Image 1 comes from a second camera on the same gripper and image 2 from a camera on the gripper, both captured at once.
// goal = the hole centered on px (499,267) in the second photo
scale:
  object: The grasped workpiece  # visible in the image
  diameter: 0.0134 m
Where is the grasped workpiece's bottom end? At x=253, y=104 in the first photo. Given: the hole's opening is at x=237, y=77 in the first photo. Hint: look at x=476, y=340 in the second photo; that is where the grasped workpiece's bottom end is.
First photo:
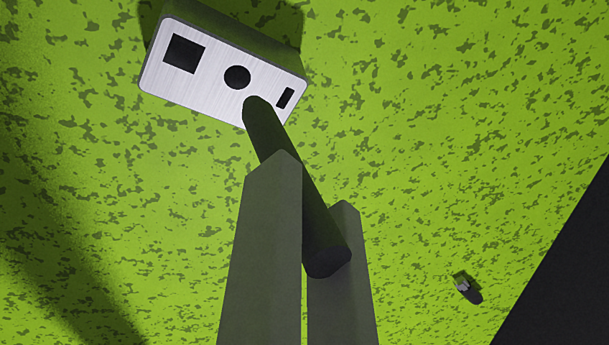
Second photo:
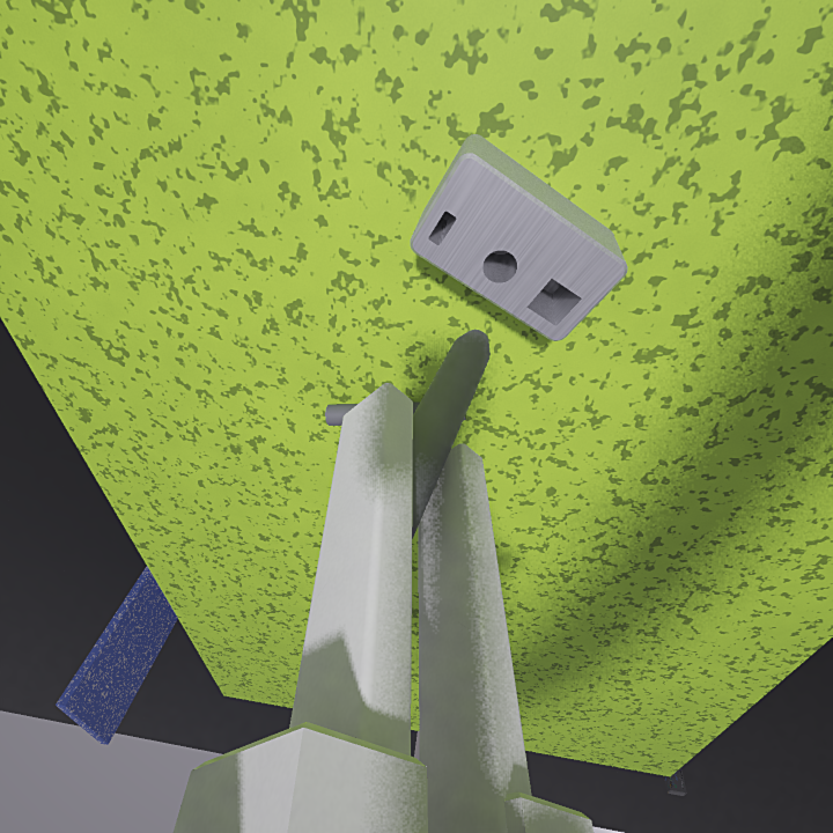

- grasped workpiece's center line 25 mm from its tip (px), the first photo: x=269, y=138
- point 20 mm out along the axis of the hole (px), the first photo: x=238, y=97
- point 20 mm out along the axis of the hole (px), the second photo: x=498, y=288
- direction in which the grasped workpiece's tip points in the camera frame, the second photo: [0.33, -0.59, 0.74]
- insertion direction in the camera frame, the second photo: [0.15, -0.63, 0.76]
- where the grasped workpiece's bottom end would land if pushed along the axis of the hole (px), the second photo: x=482, y=287
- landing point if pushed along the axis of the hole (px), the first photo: x=248, y=59
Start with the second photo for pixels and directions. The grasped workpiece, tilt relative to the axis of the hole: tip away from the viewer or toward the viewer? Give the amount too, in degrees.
1 degree away
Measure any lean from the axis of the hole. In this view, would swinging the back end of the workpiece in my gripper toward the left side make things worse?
Yes
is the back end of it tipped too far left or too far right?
left
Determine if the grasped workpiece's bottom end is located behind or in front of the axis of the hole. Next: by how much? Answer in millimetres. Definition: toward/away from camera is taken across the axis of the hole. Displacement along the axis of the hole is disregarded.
9 mm behind
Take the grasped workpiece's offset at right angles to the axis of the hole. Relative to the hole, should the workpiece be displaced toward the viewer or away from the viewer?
Toward the viewer
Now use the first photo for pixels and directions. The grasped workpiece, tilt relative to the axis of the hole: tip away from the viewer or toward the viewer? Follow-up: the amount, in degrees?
0 degrees
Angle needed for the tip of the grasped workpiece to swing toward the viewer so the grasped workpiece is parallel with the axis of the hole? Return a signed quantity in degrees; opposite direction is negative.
0
